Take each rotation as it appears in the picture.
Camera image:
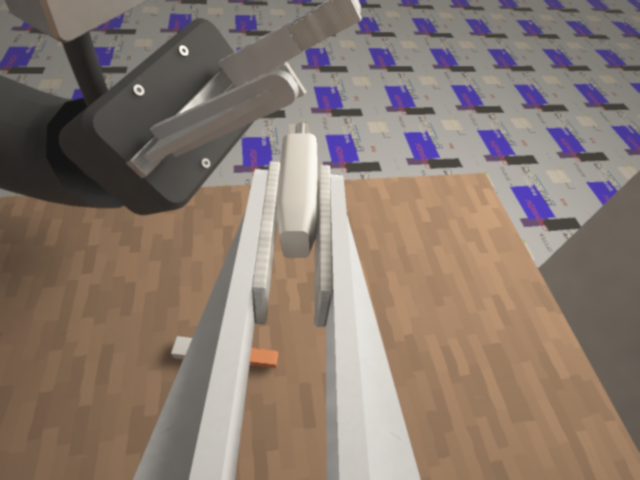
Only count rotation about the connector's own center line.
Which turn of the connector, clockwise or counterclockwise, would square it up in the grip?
Clockwise

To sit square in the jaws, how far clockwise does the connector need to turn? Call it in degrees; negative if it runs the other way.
6
